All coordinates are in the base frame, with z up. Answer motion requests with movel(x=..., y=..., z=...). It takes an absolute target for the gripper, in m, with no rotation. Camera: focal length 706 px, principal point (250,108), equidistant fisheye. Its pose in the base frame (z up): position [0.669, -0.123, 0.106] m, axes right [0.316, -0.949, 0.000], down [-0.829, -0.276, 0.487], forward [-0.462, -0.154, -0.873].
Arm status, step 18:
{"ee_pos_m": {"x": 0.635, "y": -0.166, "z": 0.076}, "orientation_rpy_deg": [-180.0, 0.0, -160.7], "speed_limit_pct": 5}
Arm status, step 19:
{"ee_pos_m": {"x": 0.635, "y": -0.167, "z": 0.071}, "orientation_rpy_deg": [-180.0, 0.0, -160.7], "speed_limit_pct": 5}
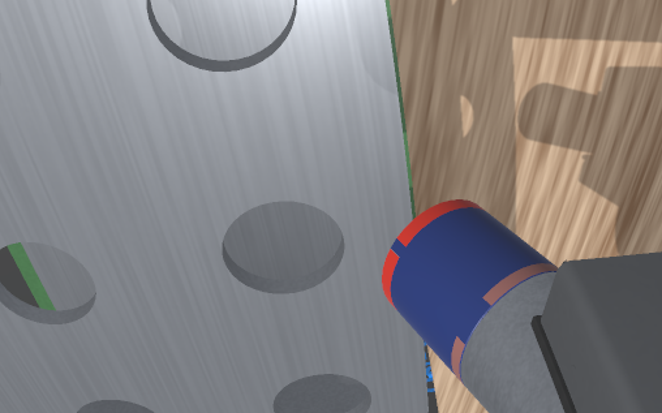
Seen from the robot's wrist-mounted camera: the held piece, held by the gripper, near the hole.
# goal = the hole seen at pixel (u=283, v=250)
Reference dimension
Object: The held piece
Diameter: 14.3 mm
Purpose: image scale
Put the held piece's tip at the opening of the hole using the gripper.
movel(x=0.624, y=-0.153, z=0.063)

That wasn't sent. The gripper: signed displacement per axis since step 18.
{"x": 0.000, "y": -0.001, "z": -0.005}

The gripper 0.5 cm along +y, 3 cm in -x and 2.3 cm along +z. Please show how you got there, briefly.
Now at {"x": 0.635, "y": -0.167, "z": 0.071}
Move by {"x": -0.030, "y": 0.005, "z": 0.023}
x: 0.635 - 0.030 = 0.605
y: -0.167 + 0.005 = -0.162
z: 0.071 + 0.023 = 0.094
=> movel(x=0.605, y=-0.162, z=0.094)
